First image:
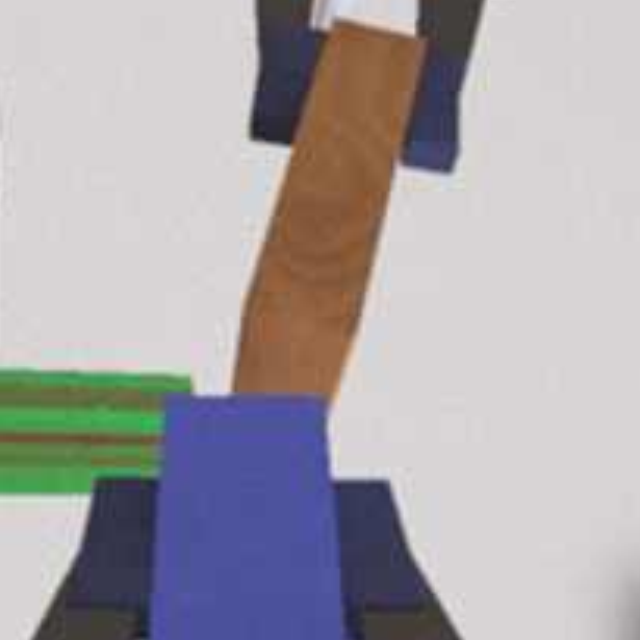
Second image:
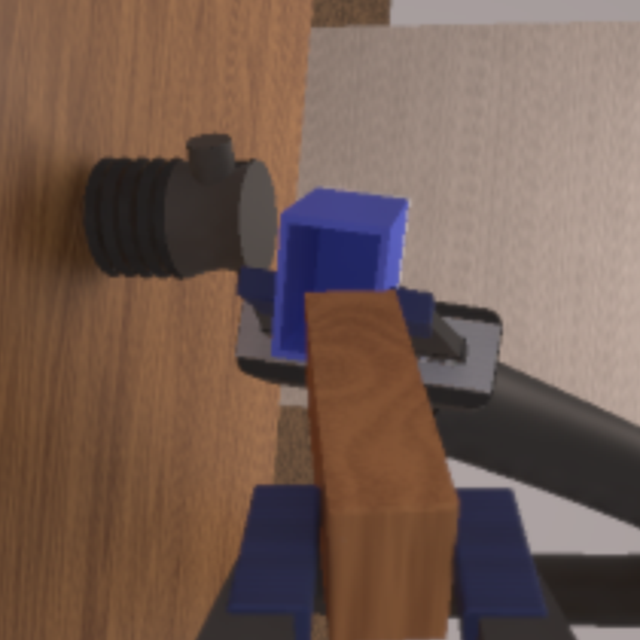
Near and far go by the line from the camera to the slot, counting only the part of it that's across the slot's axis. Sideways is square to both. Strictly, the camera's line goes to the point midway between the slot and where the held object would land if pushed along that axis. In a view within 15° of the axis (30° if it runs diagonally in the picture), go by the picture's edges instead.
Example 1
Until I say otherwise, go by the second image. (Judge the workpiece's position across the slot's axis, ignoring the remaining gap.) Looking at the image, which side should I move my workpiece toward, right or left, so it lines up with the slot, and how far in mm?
Left, 9.9 mm

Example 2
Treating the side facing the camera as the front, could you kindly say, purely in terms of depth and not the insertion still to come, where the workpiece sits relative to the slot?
Behind it

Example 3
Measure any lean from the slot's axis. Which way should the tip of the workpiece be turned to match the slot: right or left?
Right

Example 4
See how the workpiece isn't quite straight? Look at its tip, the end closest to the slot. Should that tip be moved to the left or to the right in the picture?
Right

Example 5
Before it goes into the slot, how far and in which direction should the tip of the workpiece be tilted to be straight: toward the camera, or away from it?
3° away from the camera

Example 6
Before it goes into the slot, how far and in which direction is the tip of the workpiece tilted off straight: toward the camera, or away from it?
3° toward the camera

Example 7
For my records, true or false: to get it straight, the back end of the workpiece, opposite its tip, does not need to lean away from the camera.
True

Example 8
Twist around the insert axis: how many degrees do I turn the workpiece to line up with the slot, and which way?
5°, clockwise
